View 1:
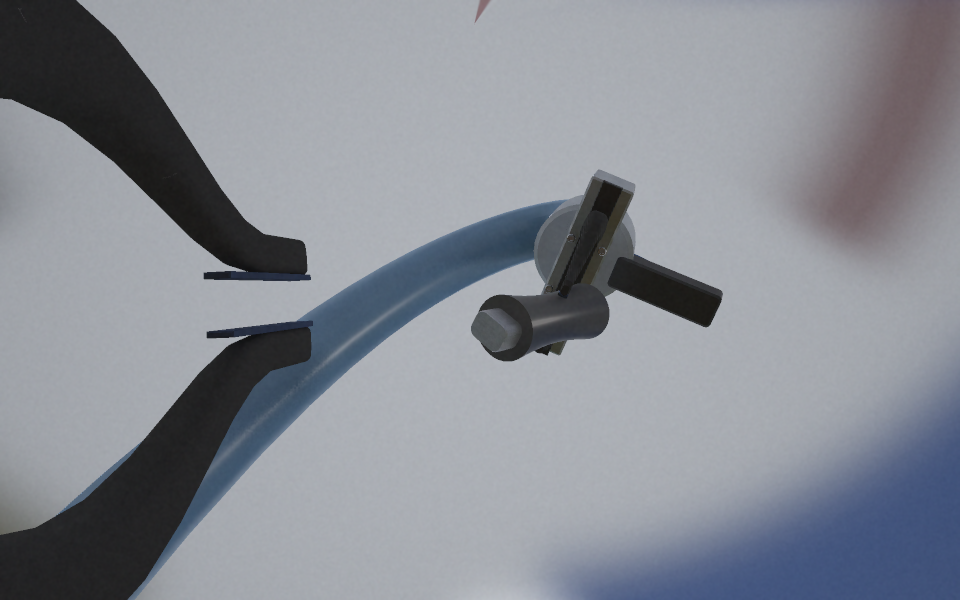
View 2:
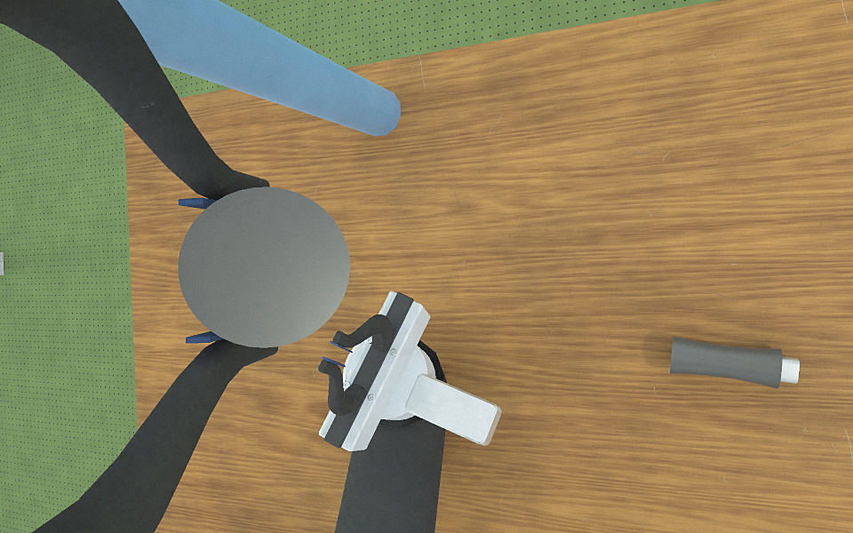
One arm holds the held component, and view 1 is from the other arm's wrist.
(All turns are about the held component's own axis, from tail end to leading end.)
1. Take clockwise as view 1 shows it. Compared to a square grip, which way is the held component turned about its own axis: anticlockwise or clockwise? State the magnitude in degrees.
5.7 degrees clockwise
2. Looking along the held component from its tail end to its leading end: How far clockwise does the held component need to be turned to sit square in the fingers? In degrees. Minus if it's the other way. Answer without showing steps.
5.7
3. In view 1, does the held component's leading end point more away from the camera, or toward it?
Toward
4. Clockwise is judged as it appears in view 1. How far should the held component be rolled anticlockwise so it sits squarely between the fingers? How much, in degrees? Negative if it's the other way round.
5.7
